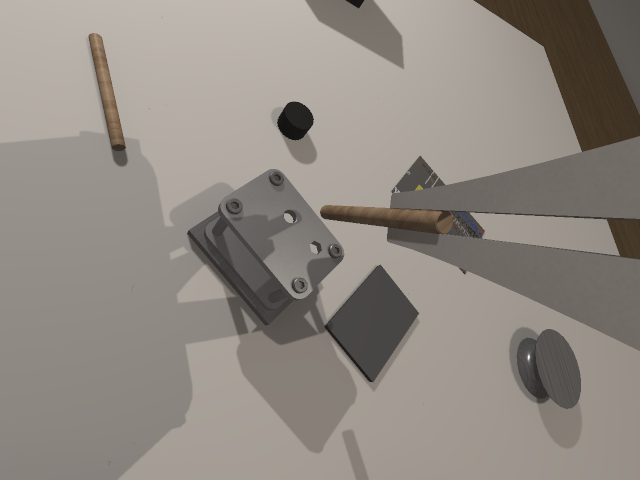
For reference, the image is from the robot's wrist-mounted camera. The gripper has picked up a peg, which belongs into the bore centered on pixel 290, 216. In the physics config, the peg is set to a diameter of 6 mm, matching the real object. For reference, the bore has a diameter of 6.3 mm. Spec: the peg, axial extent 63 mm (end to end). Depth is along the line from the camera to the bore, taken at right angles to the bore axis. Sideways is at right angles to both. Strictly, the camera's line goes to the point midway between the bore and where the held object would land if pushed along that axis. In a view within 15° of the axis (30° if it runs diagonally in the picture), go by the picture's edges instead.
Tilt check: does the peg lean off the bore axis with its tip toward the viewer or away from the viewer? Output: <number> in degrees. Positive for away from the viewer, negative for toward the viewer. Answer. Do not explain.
18
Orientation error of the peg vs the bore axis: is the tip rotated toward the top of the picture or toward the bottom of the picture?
Up
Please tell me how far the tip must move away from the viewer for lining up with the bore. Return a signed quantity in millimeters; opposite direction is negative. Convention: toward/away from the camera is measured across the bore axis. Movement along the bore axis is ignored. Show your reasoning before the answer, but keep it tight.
Tip at (326,212), bore at (290,216)
Gap along the axis ≈ 16.7 mm
Pushed straight in, it lands at (308,225)
Its miss has a component of 7.5 px away from the viewer
Scale that way ≈ 1.84 px/mm
Offset = 7.5 / 1.84 = 4.1 mm
Answer: -4.1
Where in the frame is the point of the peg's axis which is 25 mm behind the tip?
(359,215)
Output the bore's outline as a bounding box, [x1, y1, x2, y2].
[284, 209, 296, 223]
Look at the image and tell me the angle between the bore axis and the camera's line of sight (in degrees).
33
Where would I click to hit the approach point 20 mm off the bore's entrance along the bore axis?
(310,198)
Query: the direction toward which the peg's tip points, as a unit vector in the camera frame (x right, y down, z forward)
[-0.45, -0.11, 0.89]
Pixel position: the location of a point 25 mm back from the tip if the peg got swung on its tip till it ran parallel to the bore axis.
(361,185)
